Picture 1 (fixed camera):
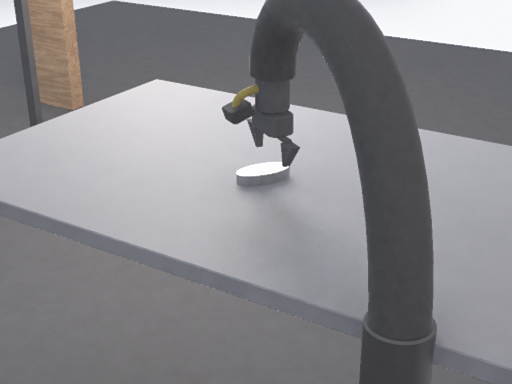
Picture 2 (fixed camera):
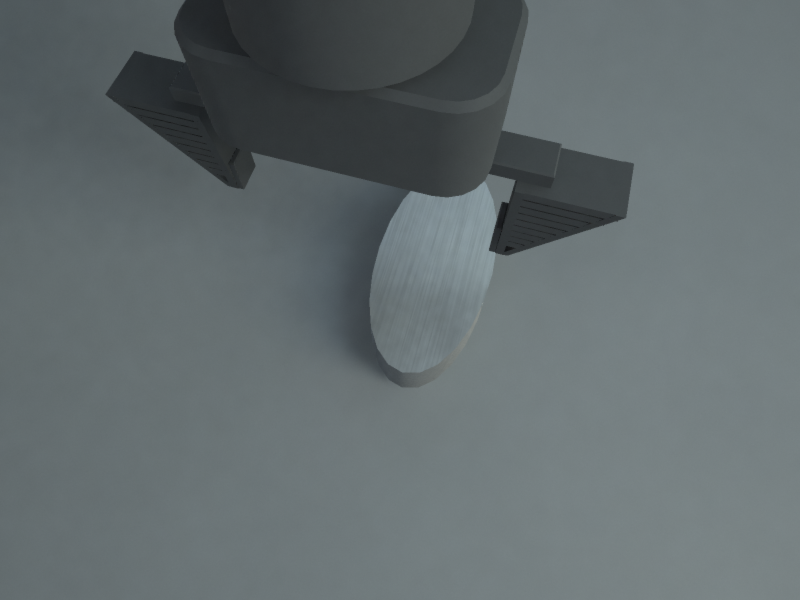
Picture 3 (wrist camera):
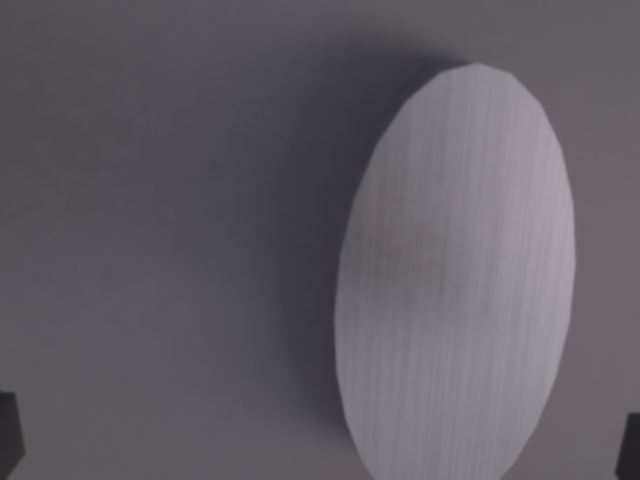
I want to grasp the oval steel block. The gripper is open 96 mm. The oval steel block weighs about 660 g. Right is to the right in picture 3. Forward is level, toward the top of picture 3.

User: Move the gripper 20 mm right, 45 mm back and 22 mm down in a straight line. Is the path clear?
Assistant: Yes
